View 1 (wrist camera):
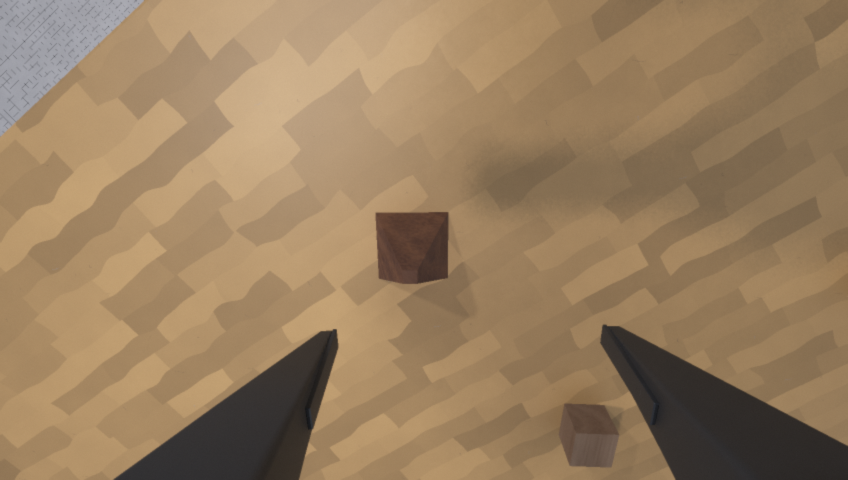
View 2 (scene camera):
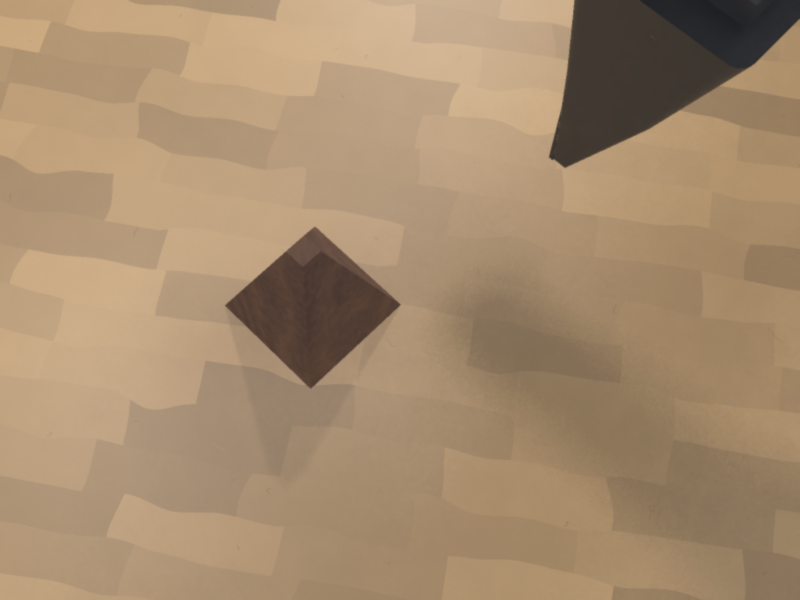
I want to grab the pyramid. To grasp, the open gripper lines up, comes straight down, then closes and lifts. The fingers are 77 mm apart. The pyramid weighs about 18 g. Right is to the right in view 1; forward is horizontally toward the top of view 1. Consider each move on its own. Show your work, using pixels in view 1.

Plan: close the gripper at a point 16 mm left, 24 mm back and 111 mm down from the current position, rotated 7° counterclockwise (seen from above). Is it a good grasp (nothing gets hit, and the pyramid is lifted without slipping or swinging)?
Open fingertips: [349, 268] and [492, 249]
Their height above the table: 28 mm
Way in: clear.
The fingers overlap it by 14 mm from their tips.
Width at the pads: 19 mm
Once gripped, the pads press on it about 25° from head-on.
Weight: about 18 g
Center of mass: [411, 254], 4 mm horizontally from the middle of where it's gripped
The pads can hold that.
Answer: Yes.

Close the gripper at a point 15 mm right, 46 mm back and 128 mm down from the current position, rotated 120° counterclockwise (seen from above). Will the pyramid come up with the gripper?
Open fingertips: [440, 228] and [504, 330]
Their height above the table: 10 mm
Way in: a finger hits the pyramid at [435, 235].
Answer: No.

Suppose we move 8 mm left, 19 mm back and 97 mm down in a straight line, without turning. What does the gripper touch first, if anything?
Path of the gripper's tip: [468, 335] to [436, 260]
Height above the table: 139 mm to 41 mm
Nothing is in the way.
Answer: Nothing

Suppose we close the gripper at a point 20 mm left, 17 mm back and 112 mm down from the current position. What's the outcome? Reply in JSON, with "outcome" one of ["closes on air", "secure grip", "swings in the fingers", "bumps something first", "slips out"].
Open fingertips: [340, 248] and [485, 245]
Their height above the table: 27 mm
Way in: clear.
The fingers overlap it by 6 mm from their tips.
Width at the pads: 19 mm
Once gripped, the pads press on it about 25° from head-on.
Weight: about 18 g
Center of mass: [411, 254], 9 mm horizontally from the middle of where it's gripped
The pads can hold that.
Answer: {"outcome": "secure grip"}

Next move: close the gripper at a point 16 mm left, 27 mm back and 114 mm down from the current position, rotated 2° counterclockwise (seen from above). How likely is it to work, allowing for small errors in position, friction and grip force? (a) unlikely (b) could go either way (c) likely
Open fingertips: [349, 264] and [490, 257]
Their height above the table: 25 mm
Way in: clear.
The fingers overlap it by 18 mm from their tips.
Width at the pads: 21 mm
Once gripped, the pads press on it about 20° from head-on.
Weight: about 18 g
Center of mass: [411, 254], 1 mm horizontally from the middle of where it's gripped
The pads can hold that.
Answer: c

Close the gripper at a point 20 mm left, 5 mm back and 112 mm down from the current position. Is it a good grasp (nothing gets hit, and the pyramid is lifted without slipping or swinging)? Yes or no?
Open fingertips: [339, 226] and [486, 223]
Their height above the table: 27 mm
Way in: clear.
Between the pads: nothing. They close 9 mm to the side of it.
Answer: No
